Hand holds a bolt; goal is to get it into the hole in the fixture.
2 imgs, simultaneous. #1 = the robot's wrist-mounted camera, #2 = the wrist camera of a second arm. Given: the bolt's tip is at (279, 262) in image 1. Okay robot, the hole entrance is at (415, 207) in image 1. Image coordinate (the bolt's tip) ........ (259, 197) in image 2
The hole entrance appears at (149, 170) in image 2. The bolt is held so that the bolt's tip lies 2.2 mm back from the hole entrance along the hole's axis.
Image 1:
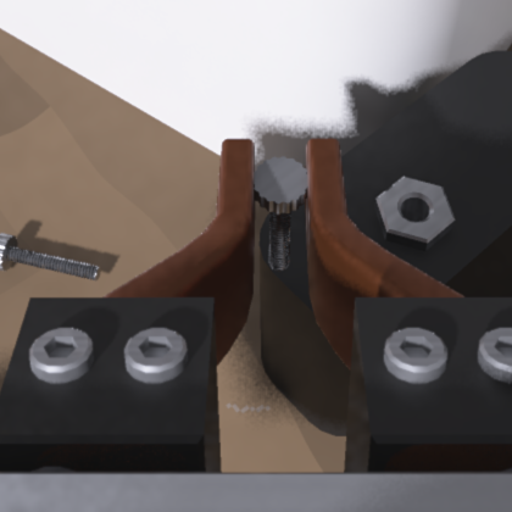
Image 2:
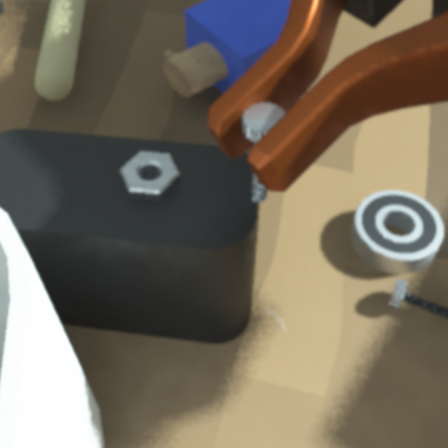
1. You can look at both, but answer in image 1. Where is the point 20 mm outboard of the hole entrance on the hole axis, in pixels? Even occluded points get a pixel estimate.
(434, 126)
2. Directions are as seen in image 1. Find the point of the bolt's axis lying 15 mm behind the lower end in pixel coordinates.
(280, 205)
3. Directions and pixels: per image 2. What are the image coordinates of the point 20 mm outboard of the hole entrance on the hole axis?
(138, 97)
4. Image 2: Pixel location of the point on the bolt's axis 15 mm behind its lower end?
(262, 142)
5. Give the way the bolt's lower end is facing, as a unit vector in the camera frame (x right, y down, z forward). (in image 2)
[0.04, 0.61, 0.79]
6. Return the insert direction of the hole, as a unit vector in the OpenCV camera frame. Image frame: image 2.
[0.04, 0.61, 0.79]
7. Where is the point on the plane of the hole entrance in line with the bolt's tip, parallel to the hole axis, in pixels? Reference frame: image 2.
(258, 204)
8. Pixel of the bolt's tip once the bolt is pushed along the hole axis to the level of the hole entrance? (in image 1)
(279, 270)
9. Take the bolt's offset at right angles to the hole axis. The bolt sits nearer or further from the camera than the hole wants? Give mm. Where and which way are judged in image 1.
Nearer, 14.0 mm.
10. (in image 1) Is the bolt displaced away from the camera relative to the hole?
No
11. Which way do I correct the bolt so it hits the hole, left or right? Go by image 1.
right
